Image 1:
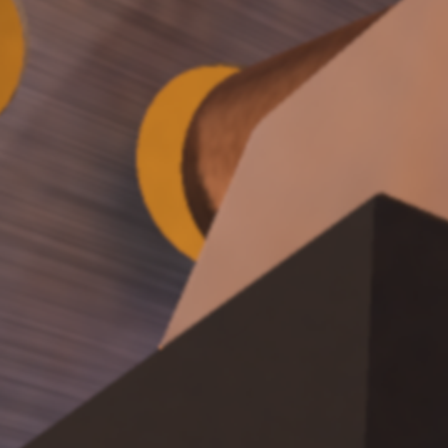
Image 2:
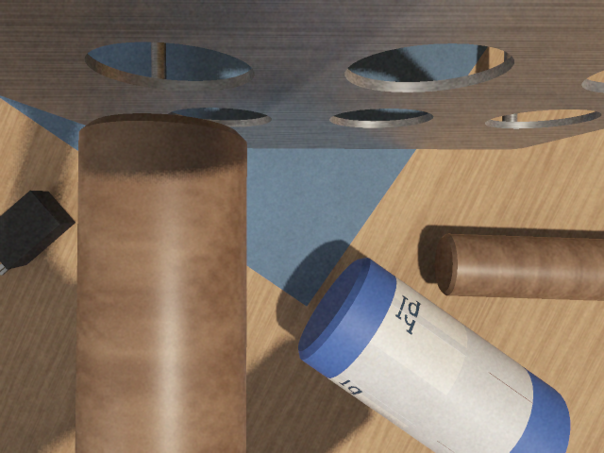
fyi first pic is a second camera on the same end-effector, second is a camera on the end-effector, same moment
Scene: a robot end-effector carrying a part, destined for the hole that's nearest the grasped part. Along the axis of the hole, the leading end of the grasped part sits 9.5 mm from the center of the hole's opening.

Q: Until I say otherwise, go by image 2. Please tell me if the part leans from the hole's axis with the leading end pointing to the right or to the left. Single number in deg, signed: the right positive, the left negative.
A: 1
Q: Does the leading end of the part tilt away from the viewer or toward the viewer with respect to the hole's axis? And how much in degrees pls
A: 4° away
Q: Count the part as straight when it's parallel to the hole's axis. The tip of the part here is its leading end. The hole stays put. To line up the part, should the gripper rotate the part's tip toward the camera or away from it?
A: Rotate the tip 4° toward the camera.
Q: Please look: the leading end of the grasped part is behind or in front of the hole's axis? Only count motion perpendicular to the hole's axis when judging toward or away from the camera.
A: in front
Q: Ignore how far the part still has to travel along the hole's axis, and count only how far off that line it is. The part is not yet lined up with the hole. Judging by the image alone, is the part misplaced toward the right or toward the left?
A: Toward the left
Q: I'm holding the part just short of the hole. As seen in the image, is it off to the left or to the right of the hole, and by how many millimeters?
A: To the left, 1 mm
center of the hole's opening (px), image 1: x=236, y=164
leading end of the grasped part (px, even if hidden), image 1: x=275, y=171
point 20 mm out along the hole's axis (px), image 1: x=333, y=122
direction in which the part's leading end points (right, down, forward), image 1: [-0.59, 0.24, 0.77]
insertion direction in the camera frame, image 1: [-0.60, 0.31, 0.73]
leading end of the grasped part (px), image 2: x=167, y=133
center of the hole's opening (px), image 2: x=174, y=71
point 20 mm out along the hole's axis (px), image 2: x=175, y=205
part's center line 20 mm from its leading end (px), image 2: x=166, y=273
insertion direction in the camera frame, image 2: [0.01, -1.00, -0.06]
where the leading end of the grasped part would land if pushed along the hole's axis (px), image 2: x=166, y=65
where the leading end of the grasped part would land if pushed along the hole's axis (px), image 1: x=232, y=189
